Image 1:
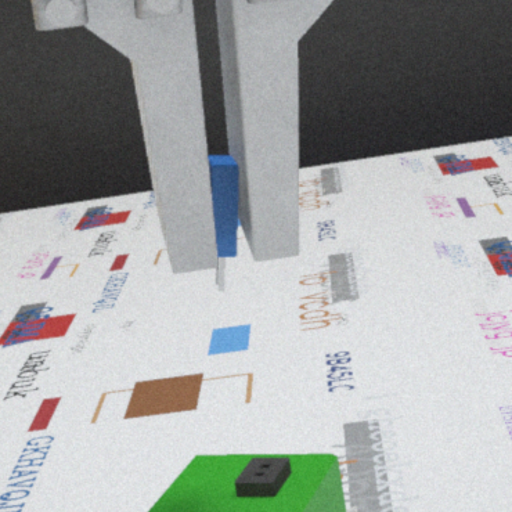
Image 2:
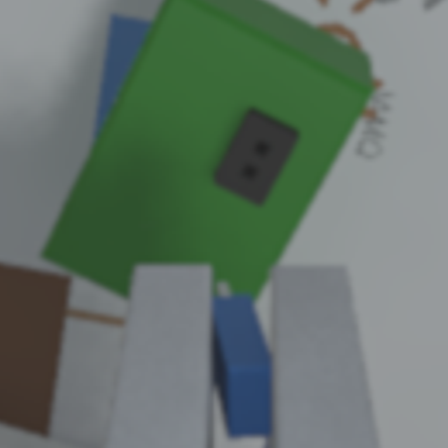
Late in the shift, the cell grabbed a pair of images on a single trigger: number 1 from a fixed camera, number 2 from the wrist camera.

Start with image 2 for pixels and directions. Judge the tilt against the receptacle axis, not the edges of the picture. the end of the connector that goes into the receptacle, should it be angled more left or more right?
right

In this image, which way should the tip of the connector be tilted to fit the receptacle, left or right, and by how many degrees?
Right, 10.6 degrees

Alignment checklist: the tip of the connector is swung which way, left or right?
left

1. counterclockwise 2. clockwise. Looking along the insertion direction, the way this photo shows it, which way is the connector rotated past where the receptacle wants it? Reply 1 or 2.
1

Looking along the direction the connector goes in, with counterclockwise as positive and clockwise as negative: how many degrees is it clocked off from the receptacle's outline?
27.1°

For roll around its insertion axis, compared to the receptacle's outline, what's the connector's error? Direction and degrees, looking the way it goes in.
Counterclockwise 27.1°

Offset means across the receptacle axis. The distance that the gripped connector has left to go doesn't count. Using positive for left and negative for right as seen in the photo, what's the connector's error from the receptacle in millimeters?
+1.8 mm

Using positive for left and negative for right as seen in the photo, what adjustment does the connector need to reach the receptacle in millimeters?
-1.8 mm

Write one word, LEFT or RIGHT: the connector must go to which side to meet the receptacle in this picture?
RIGHT

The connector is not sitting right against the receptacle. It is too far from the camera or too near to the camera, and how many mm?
Too far from the camera, by 5.1 mm.

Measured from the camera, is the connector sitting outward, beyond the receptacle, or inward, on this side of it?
Outward

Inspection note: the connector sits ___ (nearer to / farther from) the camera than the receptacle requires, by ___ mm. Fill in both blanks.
Farther from, 5.1 mm

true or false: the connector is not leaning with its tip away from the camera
true
